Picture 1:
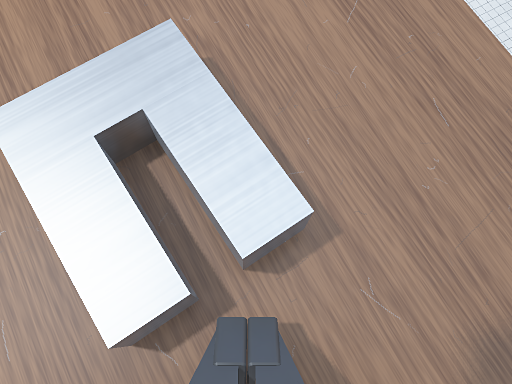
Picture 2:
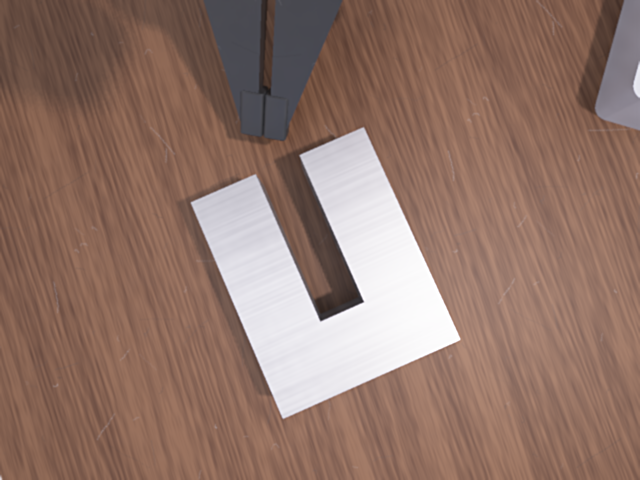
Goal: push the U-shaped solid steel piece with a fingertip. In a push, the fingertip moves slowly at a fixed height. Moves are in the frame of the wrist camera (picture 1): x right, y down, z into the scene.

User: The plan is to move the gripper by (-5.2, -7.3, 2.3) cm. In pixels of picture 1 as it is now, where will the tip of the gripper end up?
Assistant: (110, 112)

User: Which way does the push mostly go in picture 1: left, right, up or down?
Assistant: up

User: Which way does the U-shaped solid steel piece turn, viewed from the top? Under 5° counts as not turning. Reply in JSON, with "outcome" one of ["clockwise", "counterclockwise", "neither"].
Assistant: {"outcome": "neither"}

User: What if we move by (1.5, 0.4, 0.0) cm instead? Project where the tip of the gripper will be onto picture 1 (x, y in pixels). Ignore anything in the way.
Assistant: (293, 338)

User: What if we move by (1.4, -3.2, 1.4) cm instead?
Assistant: (287, 224)

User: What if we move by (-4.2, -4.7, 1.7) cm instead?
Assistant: (133, 182)

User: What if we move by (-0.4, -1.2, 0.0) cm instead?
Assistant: (233, 288)
